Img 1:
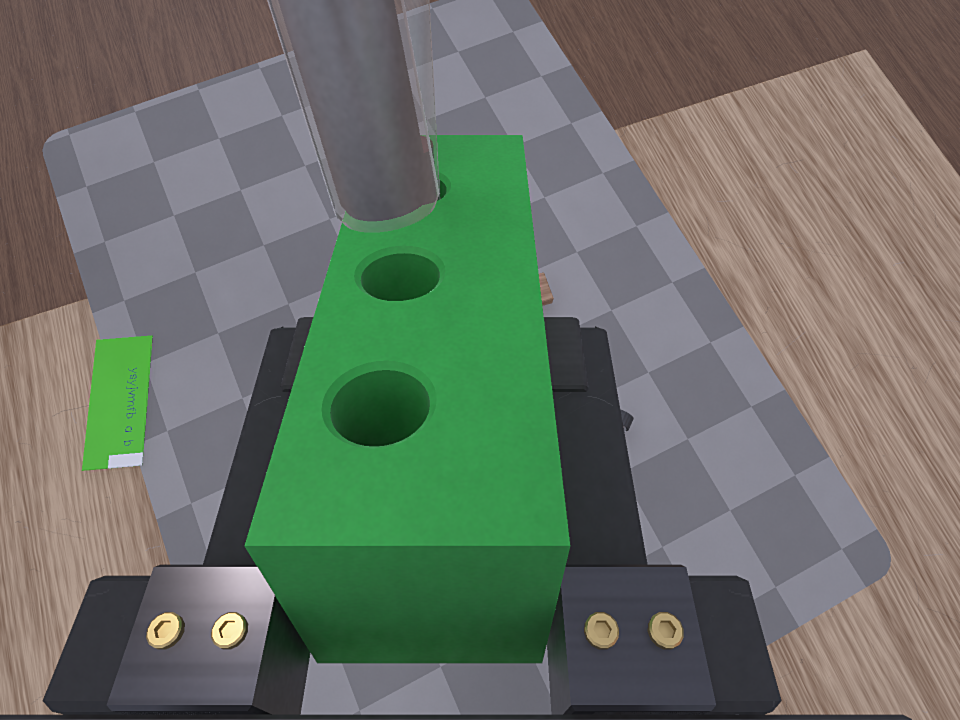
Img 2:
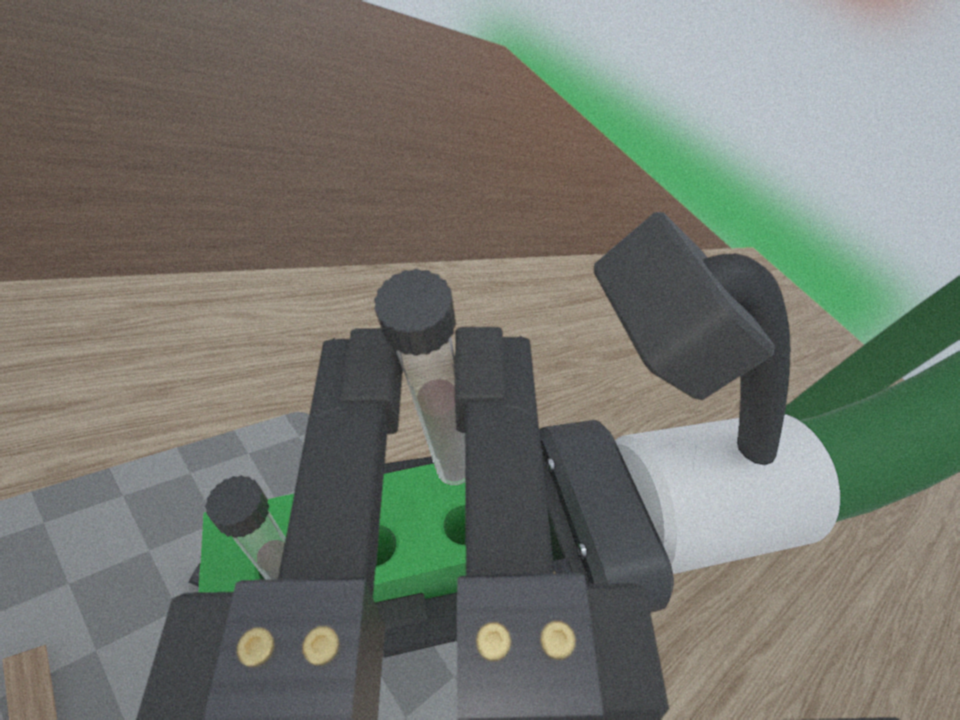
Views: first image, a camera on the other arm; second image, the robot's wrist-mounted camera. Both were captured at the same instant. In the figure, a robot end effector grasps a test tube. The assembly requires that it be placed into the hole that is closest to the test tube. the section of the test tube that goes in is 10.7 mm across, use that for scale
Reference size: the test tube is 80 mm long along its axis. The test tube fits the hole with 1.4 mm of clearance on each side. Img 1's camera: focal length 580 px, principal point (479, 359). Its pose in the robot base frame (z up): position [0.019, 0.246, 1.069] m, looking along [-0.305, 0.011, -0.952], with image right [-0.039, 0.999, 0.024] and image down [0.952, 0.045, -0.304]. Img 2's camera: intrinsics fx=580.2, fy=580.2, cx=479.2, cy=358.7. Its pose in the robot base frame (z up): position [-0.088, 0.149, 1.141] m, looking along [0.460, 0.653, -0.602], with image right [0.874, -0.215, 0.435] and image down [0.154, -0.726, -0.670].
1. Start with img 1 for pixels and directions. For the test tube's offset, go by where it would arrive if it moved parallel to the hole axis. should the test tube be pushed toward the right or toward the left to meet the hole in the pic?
toward the left
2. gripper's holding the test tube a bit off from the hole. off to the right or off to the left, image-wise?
to the right
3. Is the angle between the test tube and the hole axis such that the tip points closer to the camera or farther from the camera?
closer
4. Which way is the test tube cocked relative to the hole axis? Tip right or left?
right
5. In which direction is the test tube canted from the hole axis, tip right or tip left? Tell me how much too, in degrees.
6 degrees right
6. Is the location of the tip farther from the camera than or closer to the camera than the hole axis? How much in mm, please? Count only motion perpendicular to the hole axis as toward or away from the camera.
0 mm
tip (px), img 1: (389, 209)
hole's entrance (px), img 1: (379, 401)
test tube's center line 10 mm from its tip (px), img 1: (363, 107)
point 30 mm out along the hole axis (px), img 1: (342, 204)
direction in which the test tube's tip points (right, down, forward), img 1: [0.13, 0.76, 0.64]
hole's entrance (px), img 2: (464, 523)
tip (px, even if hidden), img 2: (455, 468)
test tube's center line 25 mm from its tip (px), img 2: (446, 432)
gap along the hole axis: 29 mm
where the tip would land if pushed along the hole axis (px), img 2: (457, 511)
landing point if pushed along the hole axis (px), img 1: (412, 394)
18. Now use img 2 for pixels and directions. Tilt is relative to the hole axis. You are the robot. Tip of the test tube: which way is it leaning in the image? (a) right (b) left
a
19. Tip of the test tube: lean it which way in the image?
Left
